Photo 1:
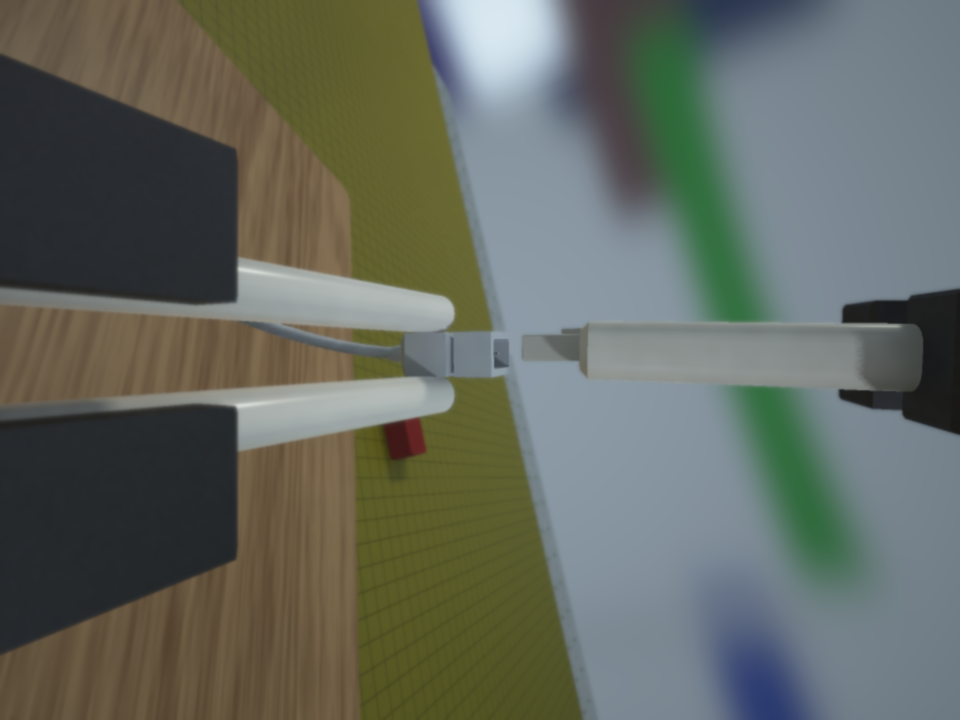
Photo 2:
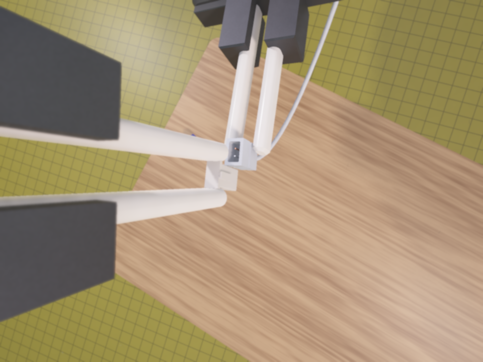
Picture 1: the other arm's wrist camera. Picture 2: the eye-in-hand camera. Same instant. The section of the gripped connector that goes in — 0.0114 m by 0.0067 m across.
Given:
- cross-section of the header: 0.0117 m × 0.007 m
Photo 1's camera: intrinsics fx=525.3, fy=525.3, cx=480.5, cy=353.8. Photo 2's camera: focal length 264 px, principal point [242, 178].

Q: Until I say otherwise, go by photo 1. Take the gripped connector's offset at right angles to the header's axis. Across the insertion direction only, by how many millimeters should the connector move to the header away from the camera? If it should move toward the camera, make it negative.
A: -15.9 mm
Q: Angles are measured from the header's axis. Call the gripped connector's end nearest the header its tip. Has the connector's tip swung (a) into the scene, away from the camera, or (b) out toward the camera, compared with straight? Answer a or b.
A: a
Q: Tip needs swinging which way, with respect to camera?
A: Toward the camera.
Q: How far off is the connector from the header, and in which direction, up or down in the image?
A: 1.5 mm up
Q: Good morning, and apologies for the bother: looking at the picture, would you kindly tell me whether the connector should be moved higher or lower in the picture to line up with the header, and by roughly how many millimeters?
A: Lower, by 1.5 mm
